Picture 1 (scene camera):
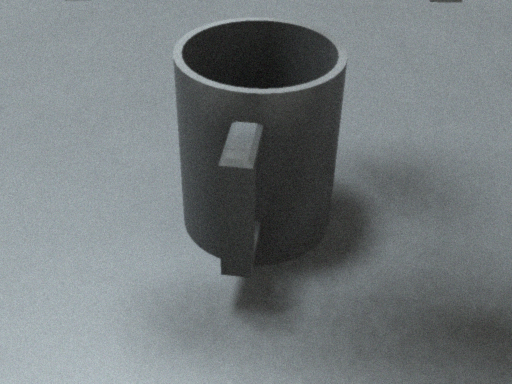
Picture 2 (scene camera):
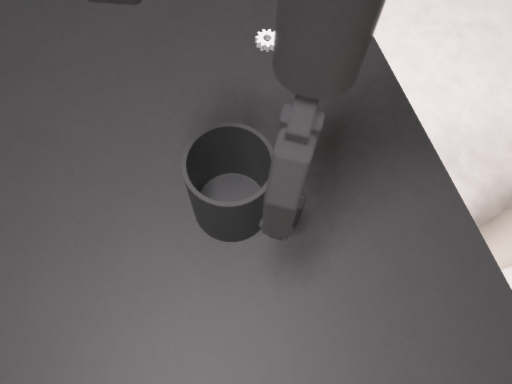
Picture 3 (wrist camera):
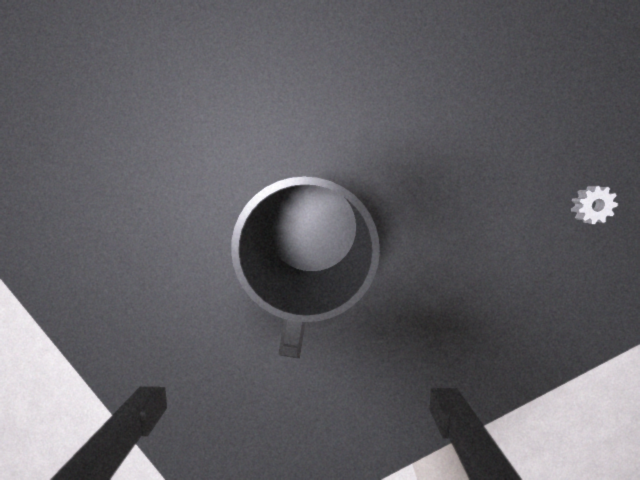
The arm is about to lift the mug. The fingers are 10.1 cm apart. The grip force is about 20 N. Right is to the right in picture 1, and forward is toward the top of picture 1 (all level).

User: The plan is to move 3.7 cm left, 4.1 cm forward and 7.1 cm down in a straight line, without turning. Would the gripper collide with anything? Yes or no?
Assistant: Yes
